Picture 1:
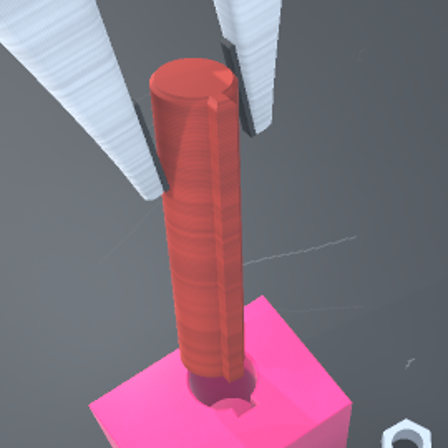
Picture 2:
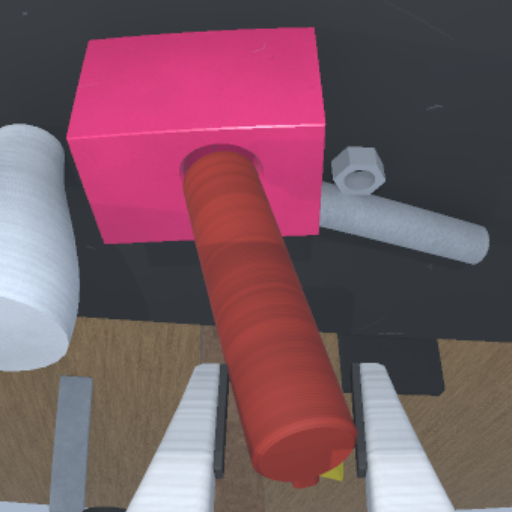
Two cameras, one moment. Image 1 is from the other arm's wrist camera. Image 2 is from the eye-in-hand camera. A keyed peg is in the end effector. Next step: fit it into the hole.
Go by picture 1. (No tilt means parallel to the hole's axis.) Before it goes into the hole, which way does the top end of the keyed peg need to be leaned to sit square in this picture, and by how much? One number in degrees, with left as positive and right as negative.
5.5°
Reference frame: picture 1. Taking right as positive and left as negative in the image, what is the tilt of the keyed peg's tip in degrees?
-5.5°
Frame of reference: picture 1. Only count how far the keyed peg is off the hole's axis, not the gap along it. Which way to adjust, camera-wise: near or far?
Near.
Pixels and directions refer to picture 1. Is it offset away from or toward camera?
Away
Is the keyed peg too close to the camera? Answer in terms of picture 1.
No.
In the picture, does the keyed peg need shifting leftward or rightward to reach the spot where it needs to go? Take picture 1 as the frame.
It needs shifting rightward.
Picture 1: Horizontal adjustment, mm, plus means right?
1.8 mm
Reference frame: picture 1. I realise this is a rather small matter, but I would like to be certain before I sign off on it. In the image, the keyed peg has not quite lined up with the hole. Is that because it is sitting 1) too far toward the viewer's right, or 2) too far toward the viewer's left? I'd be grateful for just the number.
2
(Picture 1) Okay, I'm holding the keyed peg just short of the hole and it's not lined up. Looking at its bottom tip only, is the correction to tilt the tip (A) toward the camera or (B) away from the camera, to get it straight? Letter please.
B
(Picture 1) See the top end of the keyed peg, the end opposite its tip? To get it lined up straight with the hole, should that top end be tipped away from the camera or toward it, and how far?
Toward the camera, 16.9 degrees.
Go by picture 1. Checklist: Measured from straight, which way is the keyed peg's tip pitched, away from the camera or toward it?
The tip is pitched 16.9° toward the camera.
